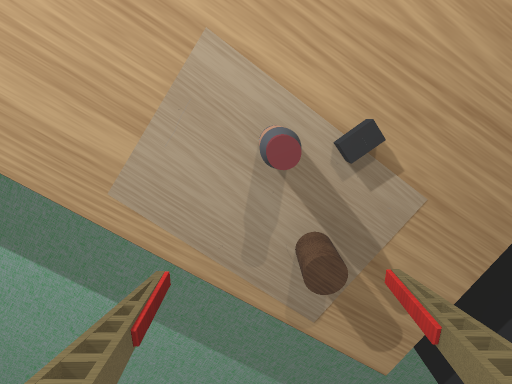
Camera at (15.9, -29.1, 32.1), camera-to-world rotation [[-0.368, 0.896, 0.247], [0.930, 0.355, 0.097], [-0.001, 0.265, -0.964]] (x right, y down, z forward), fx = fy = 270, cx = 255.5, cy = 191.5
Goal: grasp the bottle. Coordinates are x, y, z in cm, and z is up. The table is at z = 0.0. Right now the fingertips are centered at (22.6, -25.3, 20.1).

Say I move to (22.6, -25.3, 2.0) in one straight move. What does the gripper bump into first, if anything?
Nothing
